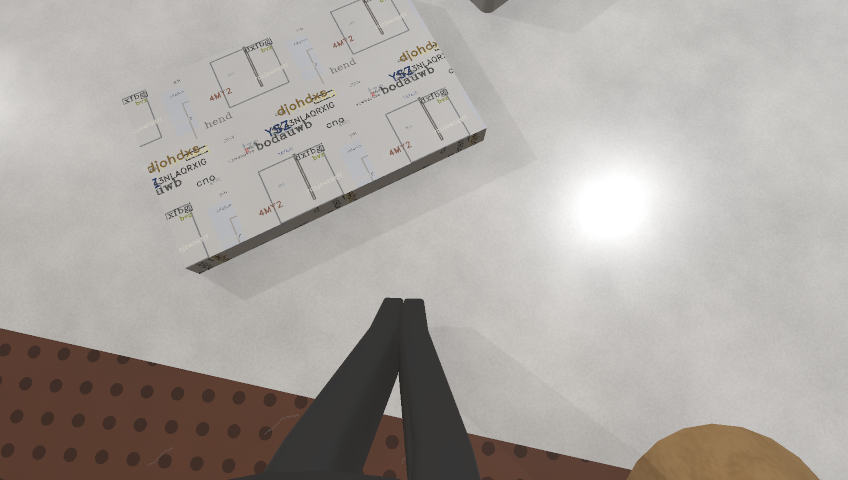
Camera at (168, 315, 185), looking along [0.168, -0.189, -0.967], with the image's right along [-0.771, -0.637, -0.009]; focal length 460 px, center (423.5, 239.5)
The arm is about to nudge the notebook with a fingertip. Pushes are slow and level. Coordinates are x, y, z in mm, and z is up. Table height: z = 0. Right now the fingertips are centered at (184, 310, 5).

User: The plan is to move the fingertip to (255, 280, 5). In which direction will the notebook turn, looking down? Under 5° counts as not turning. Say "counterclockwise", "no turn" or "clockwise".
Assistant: no turn

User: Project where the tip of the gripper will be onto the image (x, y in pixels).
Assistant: (322, 158)
